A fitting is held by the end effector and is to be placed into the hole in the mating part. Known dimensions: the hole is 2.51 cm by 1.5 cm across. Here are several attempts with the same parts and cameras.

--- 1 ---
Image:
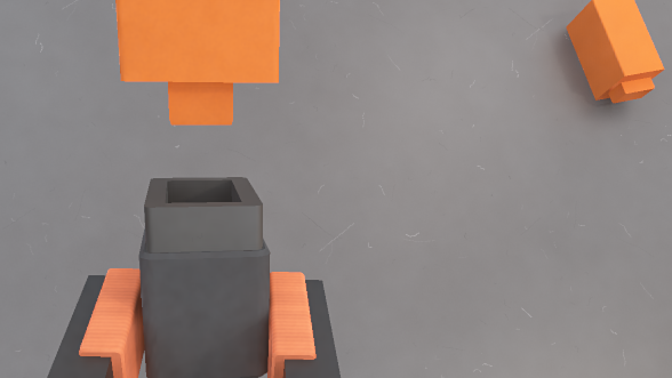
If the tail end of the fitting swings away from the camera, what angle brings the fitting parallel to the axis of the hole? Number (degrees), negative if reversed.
0
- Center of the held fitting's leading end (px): (199, 120)

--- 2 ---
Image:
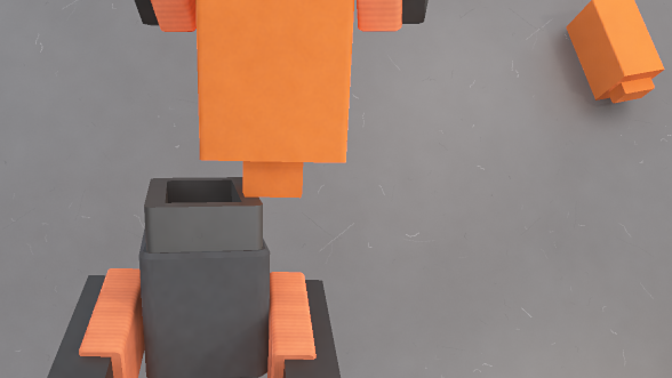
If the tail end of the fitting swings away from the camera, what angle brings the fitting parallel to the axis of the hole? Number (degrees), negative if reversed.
0
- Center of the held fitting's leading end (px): (273, 187)

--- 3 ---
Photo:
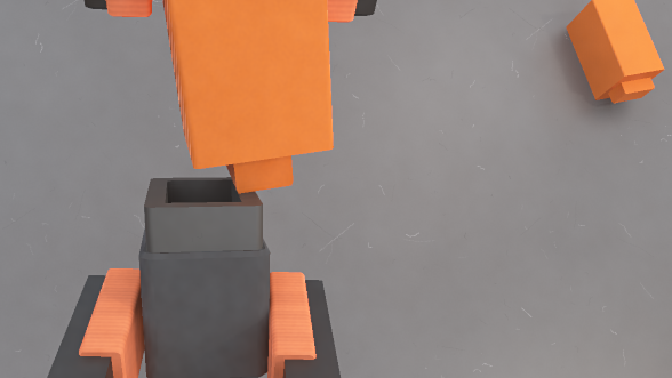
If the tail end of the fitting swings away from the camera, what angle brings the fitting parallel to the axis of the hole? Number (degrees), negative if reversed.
+9
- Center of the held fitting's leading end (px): (256, 174)

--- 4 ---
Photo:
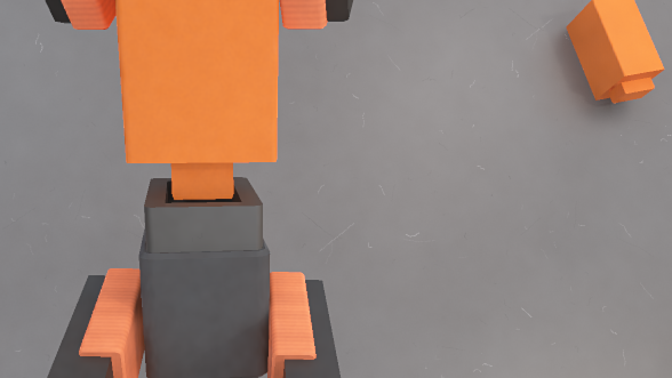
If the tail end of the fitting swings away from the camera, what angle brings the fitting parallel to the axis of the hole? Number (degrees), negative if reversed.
0
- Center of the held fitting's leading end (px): (201, 189)

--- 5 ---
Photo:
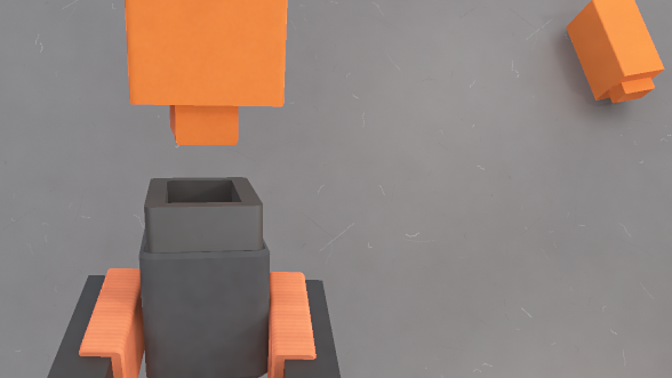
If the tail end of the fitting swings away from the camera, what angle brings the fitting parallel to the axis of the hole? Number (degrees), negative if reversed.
+2
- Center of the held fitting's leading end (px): (201, 137)

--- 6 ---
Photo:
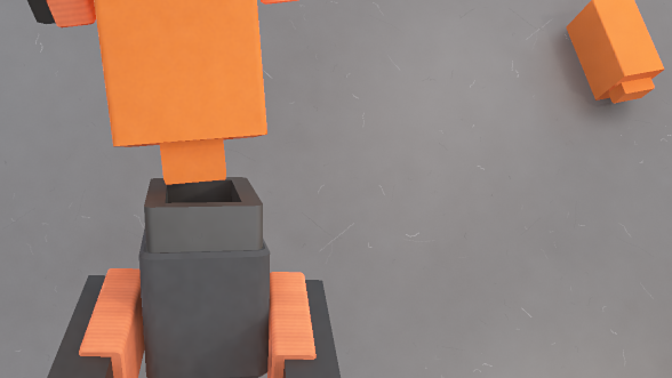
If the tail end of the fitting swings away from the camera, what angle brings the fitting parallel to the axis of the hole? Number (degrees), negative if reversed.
-7
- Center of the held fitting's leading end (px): (195, 179)

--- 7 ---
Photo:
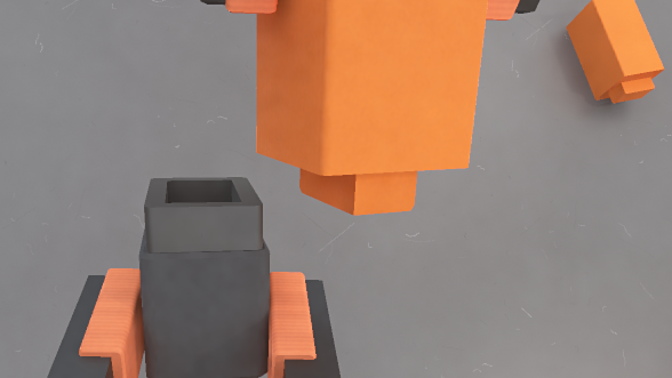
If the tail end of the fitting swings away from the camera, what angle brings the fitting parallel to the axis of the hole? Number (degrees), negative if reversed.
0
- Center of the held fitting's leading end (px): (352, 201)

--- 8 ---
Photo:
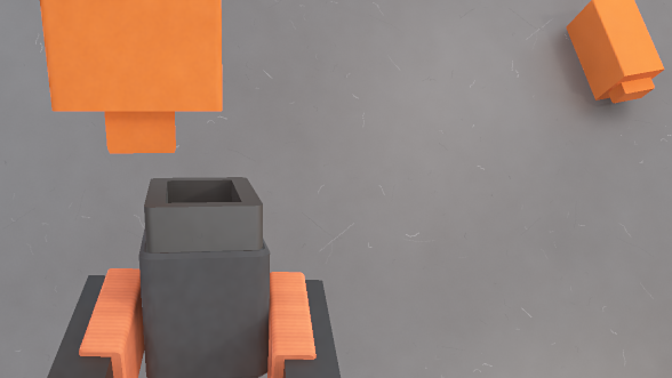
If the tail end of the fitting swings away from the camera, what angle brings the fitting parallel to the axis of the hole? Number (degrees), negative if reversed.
+3
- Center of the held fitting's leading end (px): (143, 143)
